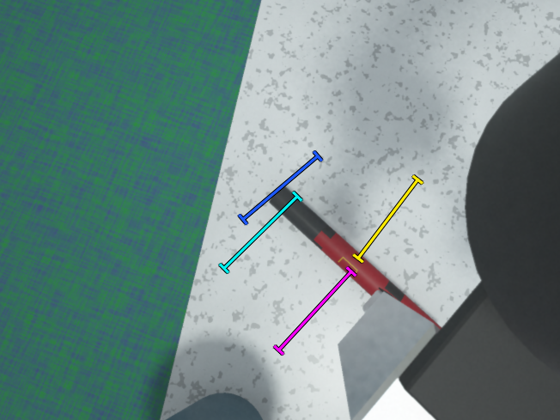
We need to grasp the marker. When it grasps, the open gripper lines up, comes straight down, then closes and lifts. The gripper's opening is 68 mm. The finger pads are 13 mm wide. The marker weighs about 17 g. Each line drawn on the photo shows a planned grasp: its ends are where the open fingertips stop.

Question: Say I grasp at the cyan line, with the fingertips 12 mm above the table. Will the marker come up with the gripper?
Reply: No
